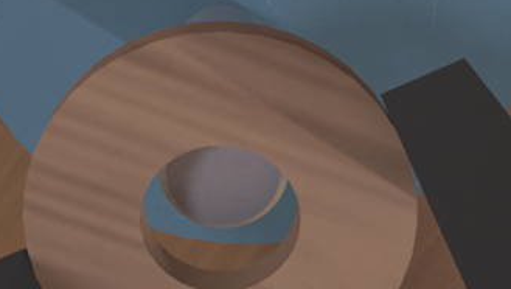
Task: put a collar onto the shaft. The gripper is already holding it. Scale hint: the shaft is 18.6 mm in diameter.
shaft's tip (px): (223, 172)
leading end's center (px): (220, 201)
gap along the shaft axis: 6.4 mm
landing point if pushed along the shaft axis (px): (220, 177)
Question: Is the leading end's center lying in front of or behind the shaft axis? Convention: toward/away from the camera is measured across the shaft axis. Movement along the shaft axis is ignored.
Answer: behind
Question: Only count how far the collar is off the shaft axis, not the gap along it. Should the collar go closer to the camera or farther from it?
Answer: Closer
